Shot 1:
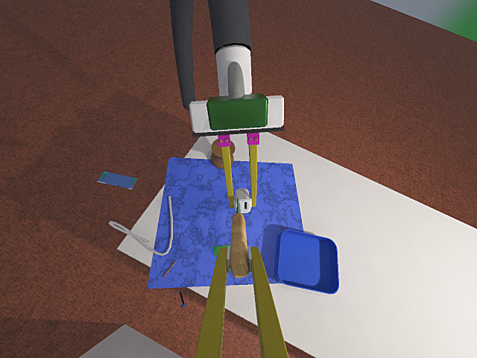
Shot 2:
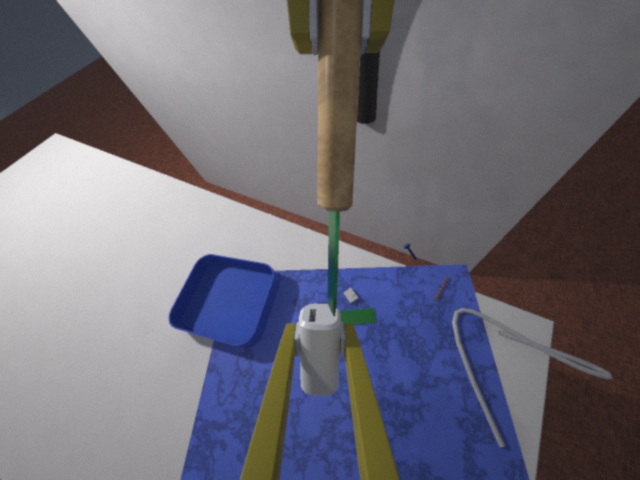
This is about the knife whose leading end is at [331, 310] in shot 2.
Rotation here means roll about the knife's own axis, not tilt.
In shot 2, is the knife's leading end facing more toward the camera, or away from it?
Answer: away

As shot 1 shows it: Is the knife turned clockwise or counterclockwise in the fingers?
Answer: counterclockwise
